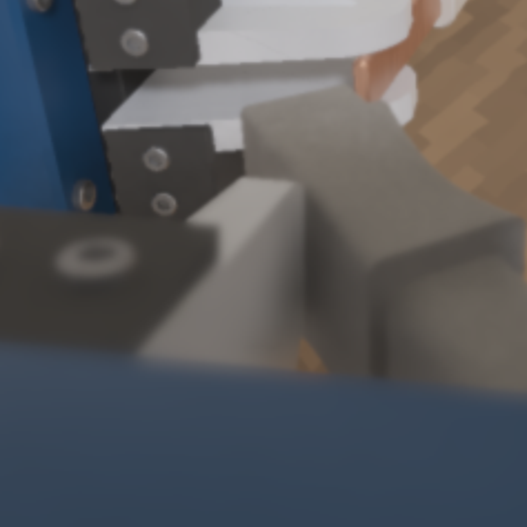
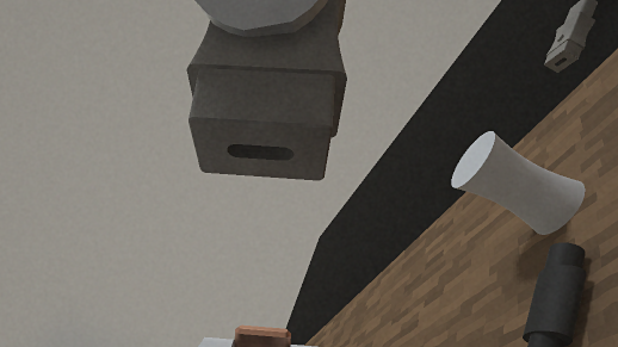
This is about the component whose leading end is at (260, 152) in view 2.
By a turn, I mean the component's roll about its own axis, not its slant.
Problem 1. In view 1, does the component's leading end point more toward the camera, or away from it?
Away
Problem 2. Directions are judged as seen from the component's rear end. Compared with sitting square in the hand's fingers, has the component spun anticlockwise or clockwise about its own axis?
Anticlockwise
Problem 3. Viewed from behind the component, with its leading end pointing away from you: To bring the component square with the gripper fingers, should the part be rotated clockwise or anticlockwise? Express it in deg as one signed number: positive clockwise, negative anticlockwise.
4
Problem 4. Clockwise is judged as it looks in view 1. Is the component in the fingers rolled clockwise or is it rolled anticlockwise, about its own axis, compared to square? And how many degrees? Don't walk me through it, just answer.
4° anticlockwise
